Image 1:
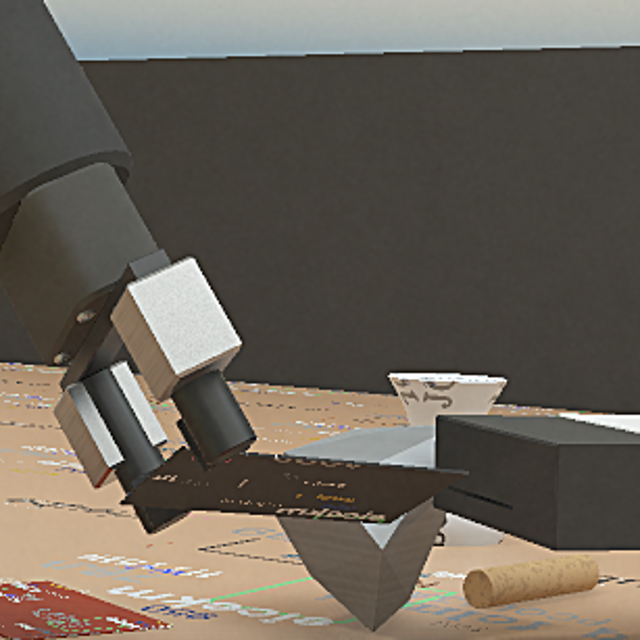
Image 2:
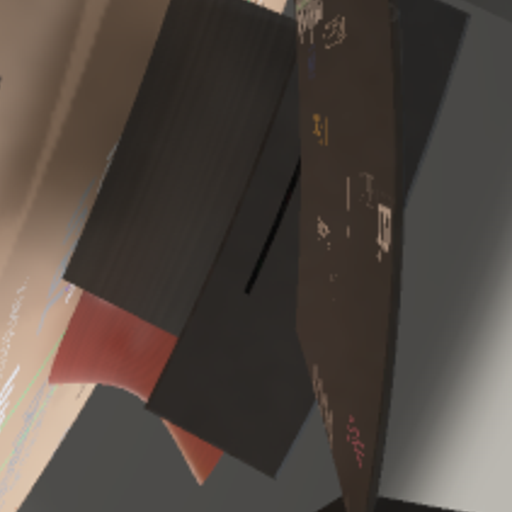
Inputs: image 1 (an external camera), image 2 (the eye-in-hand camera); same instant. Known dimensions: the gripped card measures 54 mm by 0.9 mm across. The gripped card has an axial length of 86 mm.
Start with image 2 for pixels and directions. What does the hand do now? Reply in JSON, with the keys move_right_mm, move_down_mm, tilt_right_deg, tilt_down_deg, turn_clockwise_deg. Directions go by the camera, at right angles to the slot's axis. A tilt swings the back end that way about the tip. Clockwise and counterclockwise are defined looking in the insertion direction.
{"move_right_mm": 1.3, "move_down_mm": -1.8, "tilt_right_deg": -3, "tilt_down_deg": -5, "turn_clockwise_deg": 23}
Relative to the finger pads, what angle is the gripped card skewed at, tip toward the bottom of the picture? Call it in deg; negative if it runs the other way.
-5
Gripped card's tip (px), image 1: (427, 498)
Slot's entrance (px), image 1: (475, 496)
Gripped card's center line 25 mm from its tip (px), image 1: (349, 492)
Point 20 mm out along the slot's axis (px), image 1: (412, 496)
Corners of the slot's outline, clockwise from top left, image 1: (441, 483), (511, 505), (511, 510), (441, 486)
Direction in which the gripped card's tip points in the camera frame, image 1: [0.91, 0.14, 0.38]
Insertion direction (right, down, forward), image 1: [0.94, 0.06, 0.34]
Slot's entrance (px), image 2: (306, 147)
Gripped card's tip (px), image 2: (303, 155)
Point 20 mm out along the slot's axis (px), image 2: (311, 142)
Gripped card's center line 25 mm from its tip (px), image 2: (319, 165)
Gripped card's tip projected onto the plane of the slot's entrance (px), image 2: (300, 158)
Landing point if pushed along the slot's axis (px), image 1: (477, 498)
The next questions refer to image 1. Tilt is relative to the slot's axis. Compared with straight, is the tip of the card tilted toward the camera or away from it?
The tip is tilted 4° away from the camera.
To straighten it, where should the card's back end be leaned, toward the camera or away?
It should be leaned away from the camera.
